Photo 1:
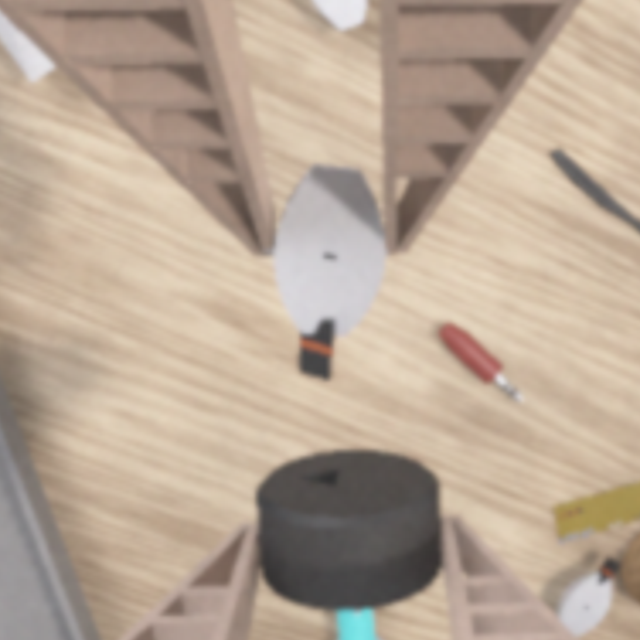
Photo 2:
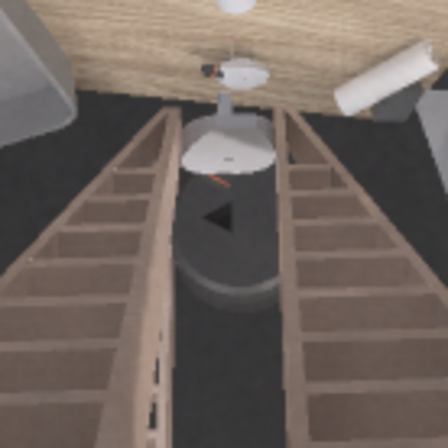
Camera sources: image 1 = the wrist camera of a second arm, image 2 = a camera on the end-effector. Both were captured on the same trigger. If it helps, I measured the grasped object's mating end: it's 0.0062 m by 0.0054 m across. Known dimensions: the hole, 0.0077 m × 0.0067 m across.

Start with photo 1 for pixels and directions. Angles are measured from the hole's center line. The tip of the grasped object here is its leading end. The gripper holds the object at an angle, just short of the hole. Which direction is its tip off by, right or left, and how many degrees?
Left, 7.7 degrees

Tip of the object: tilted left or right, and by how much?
Left by 7.7°

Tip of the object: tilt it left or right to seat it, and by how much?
Right by 7.7°

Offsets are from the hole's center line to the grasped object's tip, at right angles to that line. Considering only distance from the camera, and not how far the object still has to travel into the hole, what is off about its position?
It is too far from the camera

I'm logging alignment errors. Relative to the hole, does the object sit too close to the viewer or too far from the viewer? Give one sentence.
It sits too far from the viewer.

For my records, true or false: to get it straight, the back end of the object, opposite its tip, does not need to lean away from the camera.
False

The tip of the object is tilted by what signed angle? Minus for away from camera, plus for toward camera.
-5.6°
